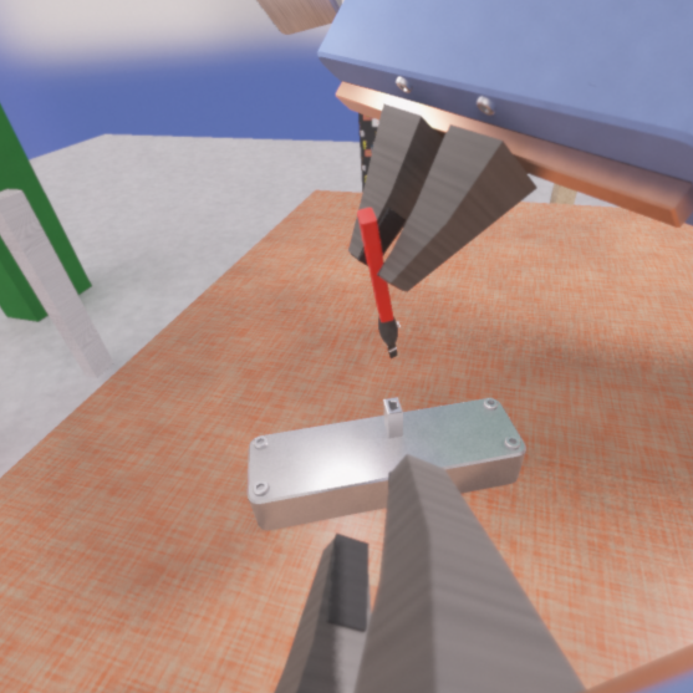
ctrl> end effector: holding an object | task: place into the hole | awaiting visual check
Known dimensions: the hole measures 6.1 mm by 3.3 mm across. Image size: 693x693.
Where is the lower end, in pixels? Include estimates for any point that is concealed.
(392, 353)
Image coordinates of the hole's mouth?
(393, 405)
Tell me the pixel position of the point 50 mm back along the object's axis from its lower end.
(368, 224)
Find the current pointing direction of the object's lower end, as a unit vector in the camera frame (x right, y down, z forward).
[0.17, 0.73, 0.66]
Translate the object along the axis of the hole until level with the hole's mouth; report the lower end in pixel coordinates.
(393, 401)
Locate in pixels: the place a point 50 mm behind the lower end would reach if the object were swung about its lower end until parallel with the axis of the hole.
(391, 219)
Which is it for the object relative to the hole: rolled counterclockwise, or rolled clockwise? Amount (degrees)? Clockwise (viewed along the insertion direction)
Can't tell exactly from this view: somewhere between 22 degrees clockwise and 7 degrees counterclockwise. I'd look again from closer, or from another side.
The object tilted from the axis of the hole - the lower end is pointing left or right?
Right
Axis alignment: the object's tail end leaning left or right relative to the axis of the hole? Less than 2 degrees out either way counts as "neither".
Left
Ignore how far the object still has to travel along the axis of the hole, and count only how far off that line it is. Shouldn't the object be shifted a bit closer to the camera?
Yes
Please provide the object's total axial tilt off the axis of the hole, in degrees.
8 degrees
